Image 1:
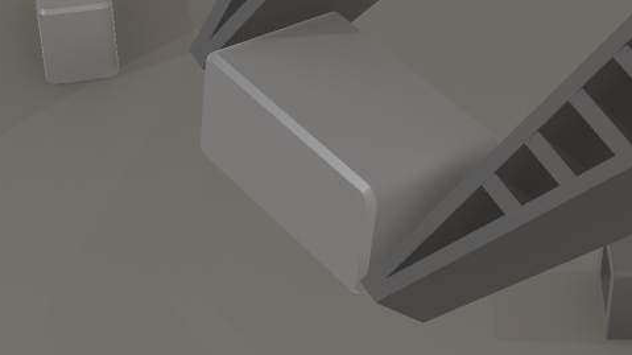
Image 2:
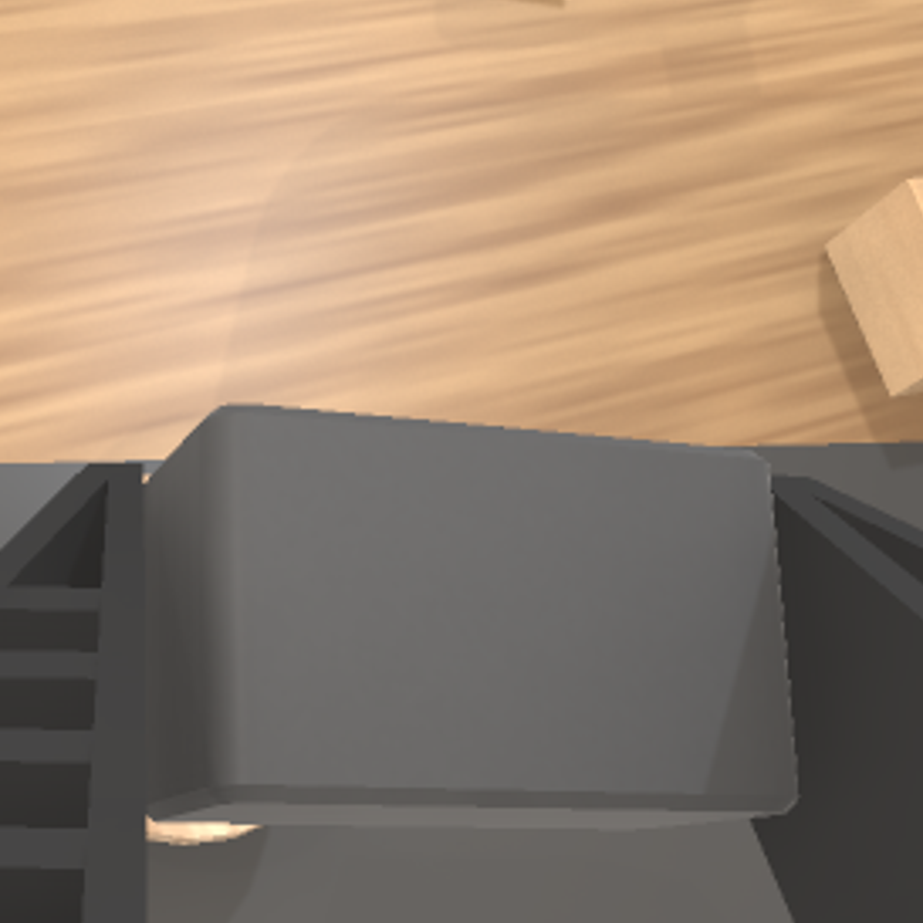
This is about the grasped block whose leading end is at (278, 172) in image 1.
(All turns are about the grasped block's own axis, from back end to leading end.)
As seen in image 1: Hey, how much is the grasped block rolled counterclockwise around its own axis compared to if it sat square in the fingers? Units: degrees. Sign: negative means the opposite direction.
14.6
